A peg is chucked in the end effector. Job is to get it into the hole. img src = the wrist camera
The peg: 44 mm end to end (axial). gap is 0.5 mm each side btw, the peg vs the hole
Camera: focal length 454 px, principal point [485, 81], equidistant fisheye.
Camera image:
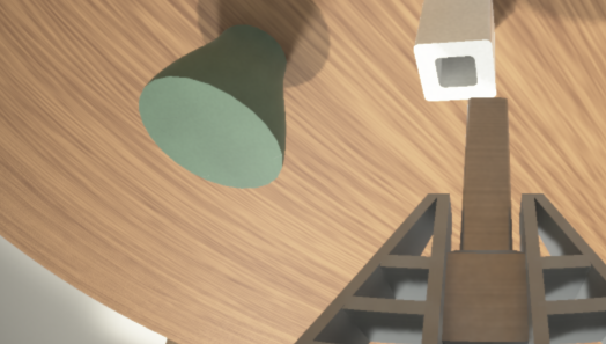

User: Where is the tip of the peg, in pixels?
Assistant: [487, 112]
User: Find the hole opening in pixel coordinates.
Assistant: [456, 72]
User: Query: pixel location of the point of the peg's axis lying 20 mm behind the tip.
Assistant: [486, 204]
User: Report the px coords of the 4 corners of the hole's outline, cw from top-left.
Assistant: [433, 57], [474, 55], [478, 85], [439, 88]
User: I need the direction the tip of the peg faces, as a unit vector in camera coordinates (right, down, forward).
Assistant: [0.01, -0.65, 0.76]
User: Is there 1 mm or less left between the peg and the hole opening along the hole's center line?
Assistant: No
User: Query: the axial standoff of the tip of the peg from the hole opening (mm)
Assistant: 11.4
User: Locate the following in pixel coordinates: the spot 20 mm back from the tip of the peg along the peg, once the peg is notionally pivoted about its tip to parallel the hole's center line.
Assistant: [488, 206]
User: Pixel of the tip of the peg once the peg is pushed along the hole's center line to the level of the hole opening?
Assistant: [487, 70]
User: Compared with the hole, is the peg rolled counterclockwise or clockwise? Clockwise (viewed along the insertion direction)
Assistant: Clockwise
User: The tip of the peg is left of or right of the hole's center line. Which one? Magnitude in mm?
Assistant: 6.2 mm right
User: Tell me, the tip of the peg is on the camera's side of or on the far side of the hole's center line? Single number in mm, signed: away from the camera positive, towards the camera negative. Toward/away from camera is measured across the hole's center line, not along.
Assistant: -0.7
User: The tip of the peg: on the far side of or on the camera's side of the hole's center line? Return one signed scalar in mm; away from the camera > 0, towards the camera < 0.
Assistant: -0.7
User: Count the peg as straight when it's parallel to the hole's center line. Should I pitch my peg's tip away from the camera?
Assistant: No.
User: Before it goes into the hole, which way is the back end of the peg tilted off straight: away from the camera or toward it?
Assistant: The back end is tilted 2° toward the camera.
